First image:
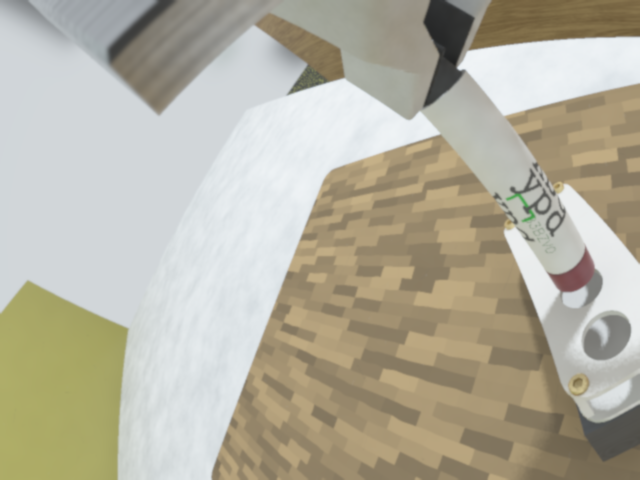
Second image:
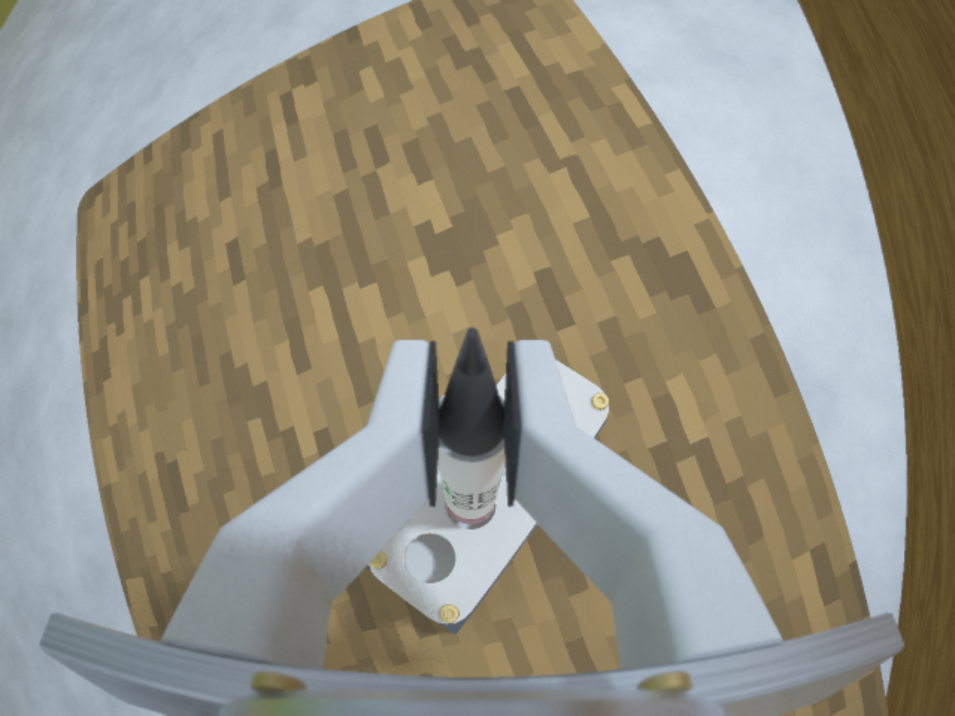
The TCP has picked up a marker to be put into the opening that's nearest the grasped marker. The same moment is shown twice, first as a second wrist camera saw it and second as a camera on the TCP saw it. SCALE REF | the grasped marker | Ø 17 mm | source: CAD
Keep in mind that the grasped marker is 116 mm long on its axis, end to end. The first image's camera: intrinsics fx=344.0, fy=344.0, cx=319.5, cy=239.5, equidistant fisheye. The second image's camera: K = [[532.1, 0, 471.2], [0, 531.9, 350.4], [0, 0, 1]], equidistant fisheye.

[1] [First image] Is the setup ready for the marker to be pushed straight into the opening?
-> Yes. It's lined up and straight, so guide it straight in.
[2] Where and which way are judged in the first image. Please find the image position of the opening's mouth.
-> [581, 286]
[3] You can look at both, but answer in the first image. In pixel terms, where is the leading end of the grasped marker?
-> [574, 274]
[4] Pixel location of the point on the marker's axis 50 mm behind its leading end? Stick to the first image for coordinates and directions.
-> [506, 167]
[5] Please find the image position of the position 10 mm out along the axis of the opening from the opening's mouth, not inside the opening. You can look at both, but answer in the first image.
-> [572, 270]
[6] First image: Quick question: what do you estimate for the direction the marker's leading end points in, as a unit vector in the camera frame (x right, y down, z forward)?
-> [0.73, 0.65, 0.22]
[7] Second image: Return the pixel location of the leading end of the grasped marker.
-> [470, 500]
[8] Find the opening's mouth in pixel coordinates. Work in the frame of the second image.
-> [470, 504]
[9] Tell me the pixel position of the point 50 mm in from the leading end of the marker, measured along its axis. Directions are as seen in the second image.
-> [471, 461]
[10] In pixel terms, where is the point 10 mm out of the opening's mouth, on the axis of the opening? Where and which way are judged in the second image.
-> [470, 499]
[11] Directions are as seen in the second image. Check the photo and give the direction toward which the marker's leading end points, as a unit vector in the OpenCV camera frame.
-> [0.00, 0.47, 0.88]
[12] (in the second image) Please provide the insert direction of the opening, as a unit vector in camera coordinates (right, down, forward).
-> [0.00, 0.46, 0.89]
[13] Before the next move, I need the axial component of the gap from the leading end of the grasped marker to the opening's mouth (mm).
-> 7.7 mm
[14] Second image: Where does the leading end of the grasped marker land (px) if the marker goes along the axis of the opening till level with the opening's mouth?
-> [470, 505]
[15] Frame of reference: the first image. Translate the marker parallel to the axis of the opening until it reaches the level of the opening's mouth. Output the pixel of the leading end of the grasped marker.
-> [581, 286]
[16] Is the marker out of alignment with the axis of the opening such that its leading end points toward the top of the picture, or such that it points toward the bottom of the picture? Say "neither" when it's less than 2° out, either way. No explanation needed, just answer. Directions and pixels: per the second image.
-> neither
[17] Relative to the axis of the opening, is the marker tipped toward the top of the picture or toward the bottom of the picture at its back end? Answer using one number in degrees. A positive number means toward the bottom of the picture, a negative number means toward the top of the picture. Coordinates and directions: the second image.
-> -1
